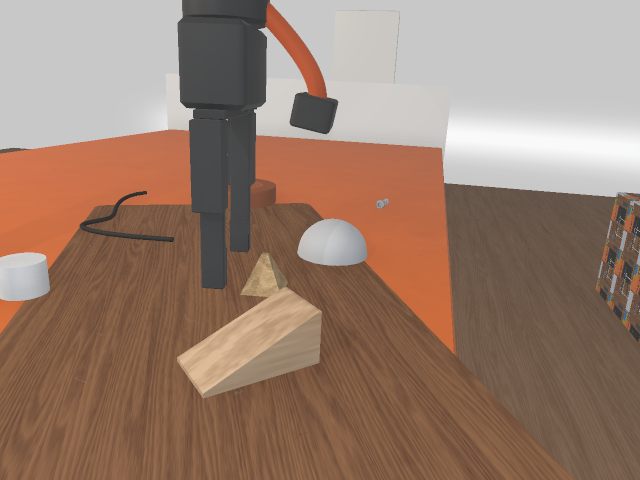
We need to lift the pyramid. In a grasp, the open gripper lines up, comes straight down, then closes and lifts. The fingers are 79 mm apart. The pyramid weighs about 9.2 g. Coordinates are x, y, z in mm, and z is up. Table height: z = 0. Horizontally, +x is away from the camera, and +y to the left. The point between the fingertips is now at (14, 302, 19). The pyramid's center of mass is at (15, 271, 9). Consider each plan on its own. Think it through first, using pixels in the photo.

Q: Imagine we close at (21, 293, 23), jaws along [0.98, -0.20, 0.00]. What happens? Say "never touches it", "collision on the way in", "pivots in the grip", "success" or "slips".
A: Open fingertips: (222, 275) and (255, 246)
Their height above the table: 23 mm
Way in: clear.
Between the pads: nothing. They close 7 mm to the side of it.
Answer: never touches it

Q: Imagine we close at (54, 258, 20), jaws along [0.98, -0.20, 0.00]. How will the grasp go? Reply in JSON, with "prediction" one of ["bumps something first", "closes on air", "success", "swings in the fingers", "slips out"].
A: Open fingertips: (271, 266) and (294, 240)
Their height above the table: 20 mm
Way in: a finger hits the pyramid at (269, 254).
Answer: {"prediction": "bumps something first"}

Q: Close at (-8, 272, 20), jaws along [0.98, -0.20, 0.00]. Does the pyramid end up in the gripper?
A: Open fingertips: (245, 294) and (275, 260)
Their height above the table: 20 mm
Way in: clear.
The fingers overlap it by 11 mm from their tips.
Width at the pads: 15 mm
Once gripped, the pads press on it about 25° from head-on.
Weight: about 9.2 g
Center of mass: (264, 278), 2 mm horizontally from the middle of where it's gripped
The pads can hold that.
Answer: Yes

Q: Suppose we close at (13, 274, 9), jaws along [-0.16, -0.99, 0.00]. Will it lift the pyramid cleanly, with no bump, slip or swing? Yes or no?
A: Open fingertips: (217, 274) and (307, 284)
Their height above the table: 9 mm
Way in: clear.
The fingers overlap it by 23 mm from their tips.
Width at the pads: 26 mm
Once gripped, the pads press on it about 25° from head-on.
Weight: about 9.2 g
Center of mass: (264, 278), 3 mm horizontally from the middle of where it's gripped
The pads can hold that.
Answer: Yes

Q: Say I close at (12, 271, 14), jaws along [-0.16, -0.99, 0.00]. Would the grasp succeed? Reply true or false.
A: Open fingertips: (220, 269) and (310, 279)
Their height above the table: 14 mm
Way in: clear.
The fingers overlap it by 18 mm from their tips.
Width at the pads: 22 mm
Once gripped, the pads press on it about 25° from head-on.
Weight: about 9.2 g
Center of mass: (264, 278), 3 mm horizontally from the middle of where it's gripped
The pads can hold that.
Answer: true

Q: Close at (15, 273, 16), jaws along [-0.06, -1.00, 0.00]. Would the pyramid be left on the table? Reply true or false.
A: Open fingertips: (216, 267) and (308, 273)
Their height above the table: 16 mm
Way in: clear.
The fingers overlap it by 16 mm from their tips.
Width at the pads: 19 mm
Once gripped, the pads press on it about 25° from head-on.
Weight: about 9.2 g
Center of mass: (264, 278), 1 mm horizontally from the middle of where it's gripped
The pads can hold that.
Answer: false

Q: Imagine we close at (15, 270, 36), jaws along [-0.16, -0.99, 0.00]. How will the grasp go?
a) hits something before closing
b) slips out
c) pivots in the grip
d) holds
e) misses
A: Open fingertips: (222, 244) and (313, 253)
Their height above the table: 36 mm
Way in: clear.
Between the pads: nothing. They close 4 mm short of it.
Answer: e
